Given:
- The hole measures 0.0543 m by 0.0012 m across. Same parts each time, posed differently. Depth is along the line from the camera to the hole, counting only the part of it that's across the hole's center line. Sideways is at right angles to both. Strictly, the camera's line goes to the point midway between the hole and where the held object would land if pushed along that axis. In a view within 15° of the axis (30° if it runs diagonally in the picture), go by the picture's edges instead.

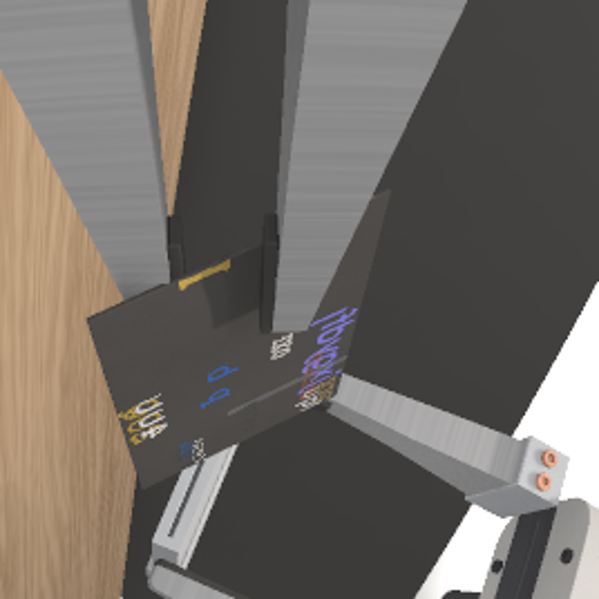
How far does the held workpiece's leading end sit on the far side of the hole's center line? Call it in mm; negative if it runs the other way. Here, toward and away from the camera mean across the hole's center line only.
-1
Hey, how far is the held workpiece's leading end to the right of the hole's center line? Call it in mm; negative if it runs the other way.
7
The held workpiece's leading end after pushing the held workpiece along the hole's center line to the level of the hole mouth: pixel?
[237, 449]
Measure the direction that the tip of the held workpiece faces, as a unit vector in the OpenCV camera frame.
[0.01, 0.34, 0.94]

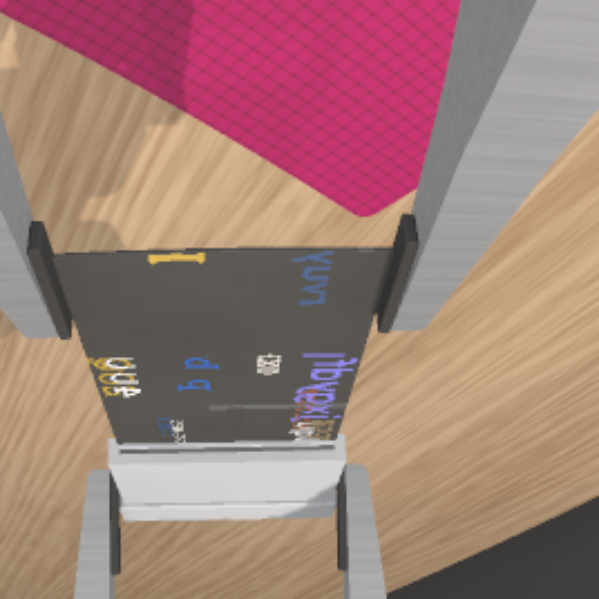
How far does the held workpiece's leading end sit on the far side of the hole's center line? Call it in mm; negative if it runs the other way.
0
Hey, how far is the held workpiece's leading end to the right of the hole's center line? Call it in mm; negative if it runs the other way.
0
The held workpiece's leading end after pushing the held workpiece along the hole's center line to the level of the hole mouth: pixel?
[226, 449]
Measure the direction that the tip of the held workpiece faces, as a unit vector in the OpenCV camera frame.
[0.01, 0.34, 0.94]

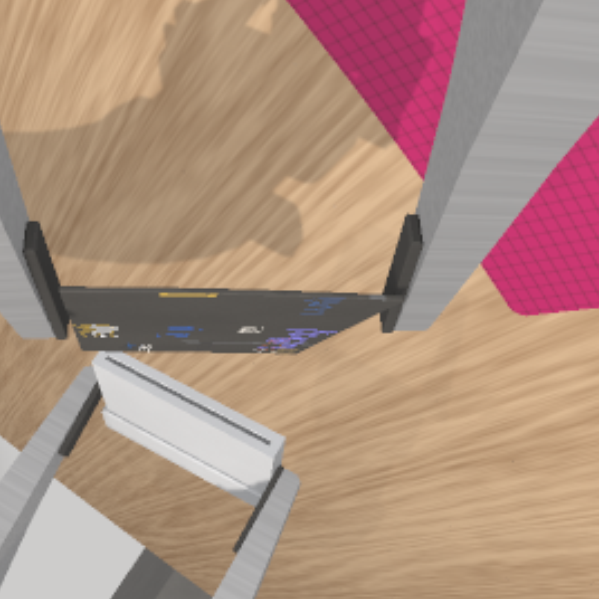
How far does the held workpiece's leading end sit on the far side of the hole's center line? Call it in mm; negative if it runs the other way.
-1
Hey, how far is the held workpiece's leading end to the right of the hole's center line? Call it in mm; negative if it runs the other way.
2
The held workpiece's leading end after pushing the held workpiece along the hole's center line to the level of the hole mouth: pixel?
[194, 400]
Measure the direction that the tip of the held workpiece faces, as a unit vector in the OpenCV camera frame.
[-0.12, -0.01, 0.99]

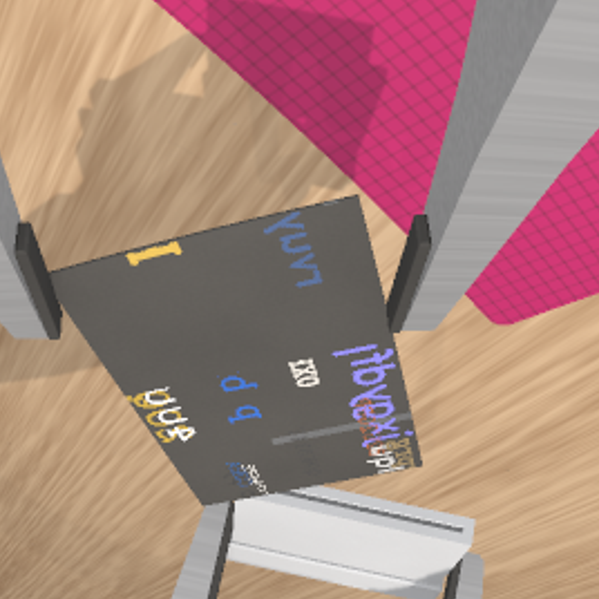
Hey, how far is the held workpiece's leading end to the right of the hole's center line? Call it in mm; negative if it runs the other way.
-12
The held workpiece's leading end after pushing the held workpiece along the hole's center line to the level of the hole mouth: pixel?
[307, 498]
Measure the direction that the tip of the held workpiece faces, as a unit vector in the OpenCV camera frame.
[0.30, 0.50, 0.82]

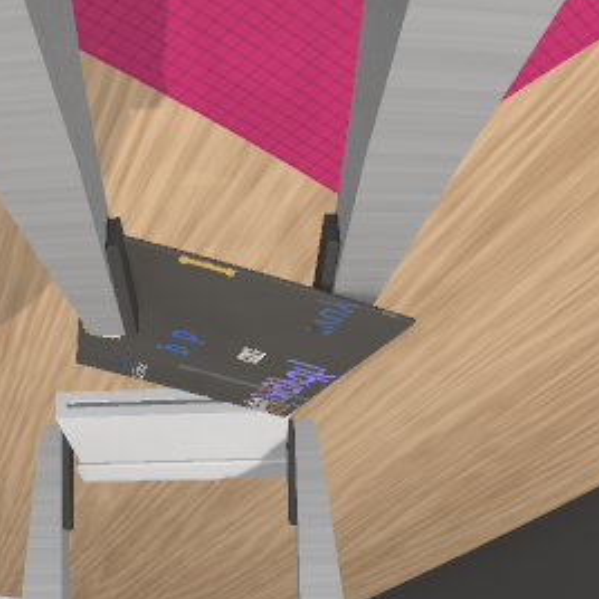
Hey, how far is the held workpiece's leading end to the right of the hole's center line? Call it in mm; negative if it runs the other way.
3
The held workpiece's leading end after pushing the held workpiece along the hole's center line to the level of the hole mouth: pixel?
[183, 399]
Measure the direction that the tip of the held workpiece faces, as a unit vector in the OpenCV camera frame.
[-0.18, 0.14, 0.97]

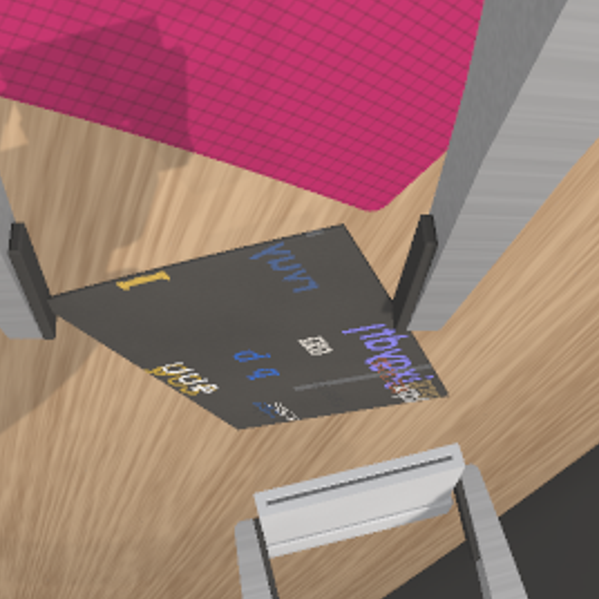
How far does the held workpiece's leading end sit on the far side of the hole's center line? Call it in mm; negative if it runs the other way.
5
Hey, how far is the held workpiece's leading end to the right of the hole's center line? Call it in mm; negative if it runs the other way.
-7
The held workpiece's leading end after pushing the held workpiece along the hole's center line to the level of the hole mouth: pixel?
[337, 458]
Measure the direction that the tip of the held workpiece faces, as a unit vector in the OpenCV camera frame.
[0.41, 0.23, 0.88]
